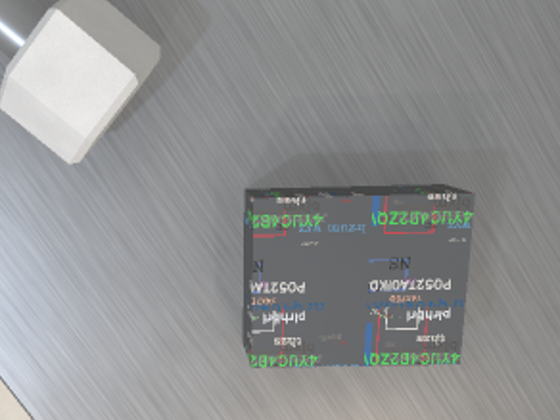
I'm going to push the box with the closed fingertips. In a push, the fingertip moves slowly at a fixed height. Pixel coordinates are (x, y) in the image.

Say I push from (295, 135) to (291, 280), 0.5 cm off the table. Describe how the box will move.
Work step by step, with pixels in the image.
In the image, it goes mostly down.
The center of mass is at (349, 274). Projected to the push's height, it's at (342, 268).
The push's line passes left of the center of mass.
Pushing down, left of the center of mass, turns it counterclockwise.
Answer: It slides, and turns counterclockwise by about 30° (seen from above).
